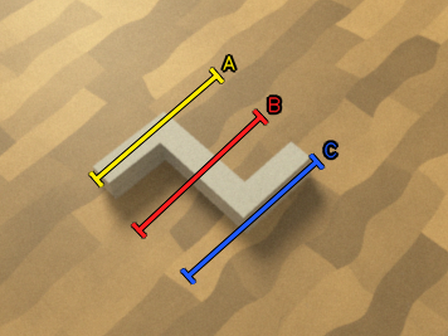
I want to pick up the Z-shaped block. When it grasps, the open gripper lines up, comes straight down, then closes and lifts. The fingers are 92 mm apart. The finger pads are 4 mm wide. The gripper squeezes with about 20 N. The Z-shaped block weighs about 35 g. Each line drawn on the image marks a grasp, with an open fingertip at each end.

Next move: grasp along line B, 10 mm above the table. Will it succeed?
Yes
